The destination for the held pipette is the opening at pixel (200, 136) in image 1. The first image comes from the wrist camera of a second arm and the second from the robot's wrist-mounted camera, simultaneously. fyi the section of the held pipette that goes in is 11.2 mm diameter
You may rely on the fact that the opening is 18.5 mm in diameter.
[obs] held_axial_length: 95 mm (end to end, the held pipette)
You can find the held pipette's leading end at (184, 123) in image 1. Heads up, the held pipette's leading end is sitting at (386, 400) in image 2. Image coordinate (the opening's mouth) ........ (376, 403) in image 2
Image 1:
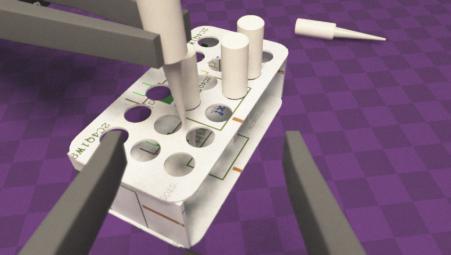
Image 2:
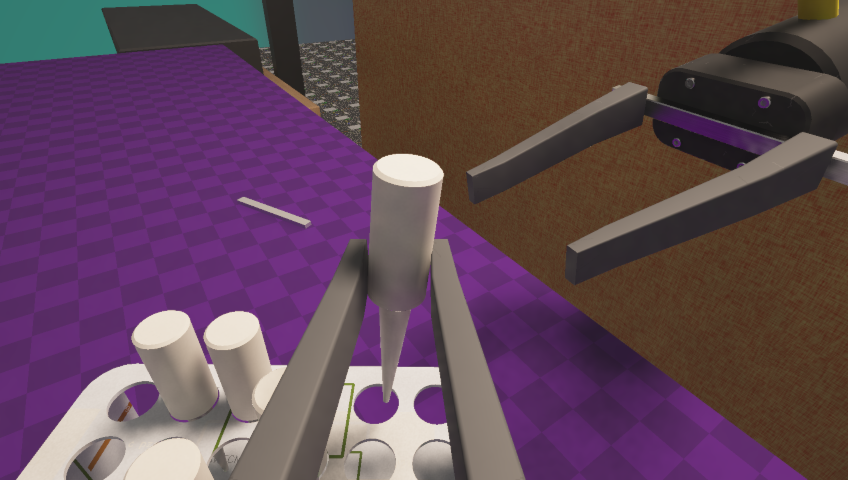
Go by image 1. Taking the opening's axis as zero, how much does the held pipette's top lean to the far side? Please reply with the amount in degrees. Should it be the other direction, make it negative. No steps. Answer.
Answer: -5

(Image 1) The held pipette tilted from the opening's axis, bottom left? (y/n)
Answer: No

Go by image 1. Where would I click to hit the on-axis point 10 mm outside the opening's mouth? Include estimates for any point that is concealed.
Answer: (199, 125)

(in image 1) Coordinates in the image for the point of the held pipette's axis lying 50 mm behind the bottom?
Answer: (170, 58)

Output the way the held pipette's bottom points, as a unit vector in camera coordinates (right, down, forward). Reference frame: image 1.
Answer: [0.04, 0.63, 0.77]

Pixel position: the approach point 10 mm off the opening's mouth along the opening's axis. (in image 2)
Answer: (375, 387)

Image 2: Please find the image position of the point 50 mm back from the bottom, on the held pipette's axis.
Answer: (395, 300)

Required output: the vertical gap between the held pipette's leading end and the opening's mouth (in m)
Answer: 0.0125 m

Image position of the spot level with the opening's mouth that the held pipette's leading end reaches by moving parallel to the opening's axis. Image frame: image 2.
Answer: (387, 419)

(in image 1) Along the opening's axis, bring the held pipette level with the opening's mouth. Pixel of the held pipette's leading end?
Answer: (186, 137)
